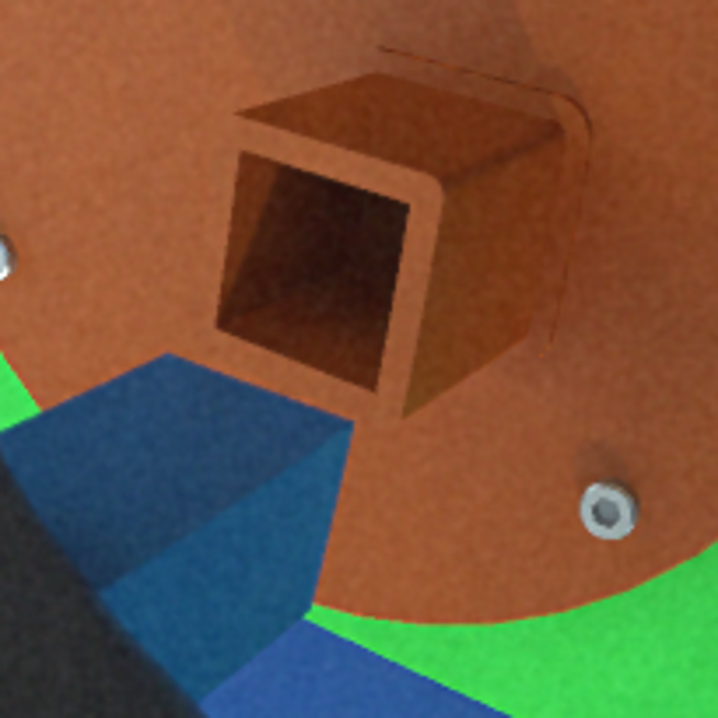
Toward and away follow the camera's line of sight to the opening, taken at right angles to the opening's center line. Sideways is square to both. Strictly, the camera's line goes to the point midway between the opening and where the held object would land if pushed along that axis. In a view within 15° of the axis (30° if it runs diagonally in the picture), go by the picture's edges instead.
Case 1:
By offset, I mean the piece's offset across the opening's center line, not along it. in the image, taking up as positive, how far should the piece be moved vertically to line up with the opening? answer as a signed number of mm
+10.8 mm
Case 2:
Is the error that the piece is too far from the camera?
No
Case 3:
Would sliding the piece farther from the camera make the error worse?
No
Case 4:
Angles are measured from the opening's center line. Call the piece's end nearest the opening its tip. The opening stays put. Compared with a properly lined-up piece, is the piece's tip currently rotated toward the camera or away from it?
The tip is rotated 5° away from the camera.
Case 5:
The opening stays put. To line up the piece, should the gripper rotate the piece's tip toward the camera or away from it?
Rotate the tip 5° toward the camera.
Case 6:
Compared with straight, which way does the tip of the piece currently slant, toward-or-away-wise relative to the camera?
Away from the camera
